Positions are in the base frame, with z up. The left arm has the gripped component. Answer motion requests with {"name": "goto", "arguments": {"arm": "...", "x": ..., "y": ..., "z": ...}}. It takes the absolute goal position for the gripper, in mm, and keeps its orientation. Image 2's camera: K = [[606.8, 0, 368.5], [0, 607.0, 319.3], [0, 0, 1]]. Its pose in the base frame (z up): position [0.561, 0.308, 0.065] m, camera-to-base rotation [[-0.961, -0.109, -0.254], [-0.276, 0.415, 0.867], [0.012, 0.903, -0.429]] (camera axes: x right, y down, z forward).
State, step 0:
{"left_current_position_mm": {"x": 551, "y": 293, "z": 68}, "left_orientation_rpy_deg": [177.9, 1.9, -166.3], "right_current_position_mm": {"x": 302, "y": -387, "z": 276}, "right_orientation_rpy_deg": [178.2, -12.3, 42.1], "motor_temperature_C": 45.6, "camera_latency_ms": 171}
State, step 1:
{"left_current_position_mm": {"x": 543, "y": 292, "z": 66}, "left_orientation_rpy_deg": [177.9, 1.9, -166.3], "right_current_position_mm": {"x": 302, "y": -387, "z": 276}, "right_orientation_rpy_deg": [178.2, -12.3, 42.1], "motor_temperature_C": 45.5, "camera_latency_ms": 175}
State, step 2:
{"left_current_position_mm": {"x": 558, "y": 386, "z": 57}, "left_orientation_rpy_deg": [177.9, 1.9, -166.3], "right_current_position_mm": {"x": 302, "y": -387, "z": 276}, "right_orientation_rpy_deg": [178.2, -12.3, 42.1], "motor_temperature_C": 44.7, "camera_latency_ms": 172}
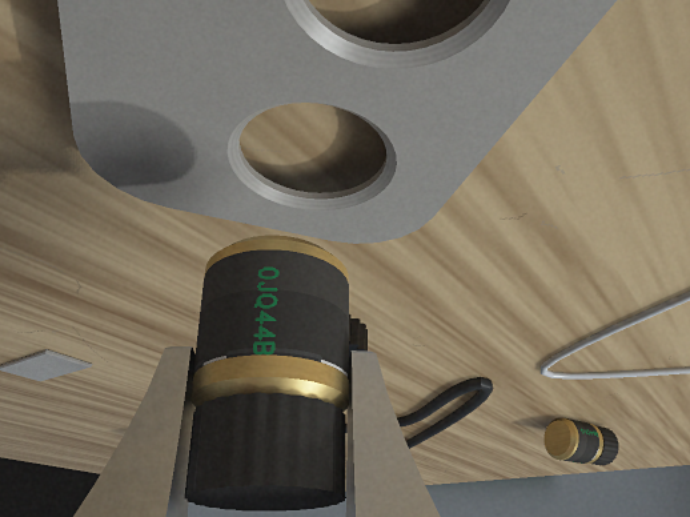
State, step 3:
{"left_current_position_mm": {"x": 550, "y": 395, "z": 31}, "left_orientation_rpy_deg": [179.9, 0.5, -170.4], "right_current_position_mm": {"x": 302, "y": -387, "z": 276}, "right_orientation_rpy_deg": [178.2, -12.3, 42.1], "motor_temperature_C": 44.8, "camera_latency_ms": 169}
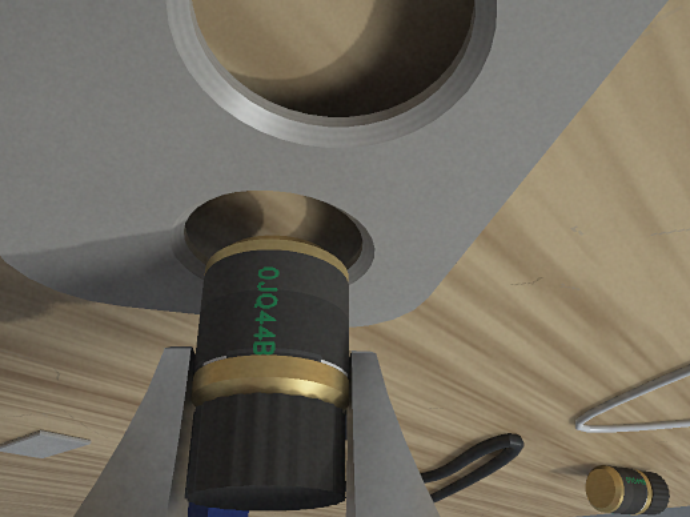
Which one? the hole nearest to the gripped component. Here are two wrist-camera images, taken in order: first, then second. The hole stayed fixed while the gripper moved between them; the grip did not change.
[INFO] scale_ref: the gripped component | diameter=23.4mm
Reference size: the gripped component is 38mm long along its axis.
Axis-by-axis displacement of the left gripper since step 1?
{"x": 7, "y": 103, "z": -35}
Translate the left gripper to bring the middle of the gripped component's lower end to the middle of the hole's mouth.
{"name": "goto", "arguments": {"arm": "left", "x": 551, "y": 394, "z": 29}}
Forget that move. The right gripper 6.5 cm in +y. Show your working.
Now at {"x": 302, "y": -387, "z": 276}
Move by {"x": 0, "y": 65, "z": 0}
x: 302 + 0 = 302
y: -387 + 65 = -322
z: 276 + 0 = 276
Final answer: {"name": "goto", "arguments": {"arm": "right", "x": 302, "y": -322, "z": 276}}
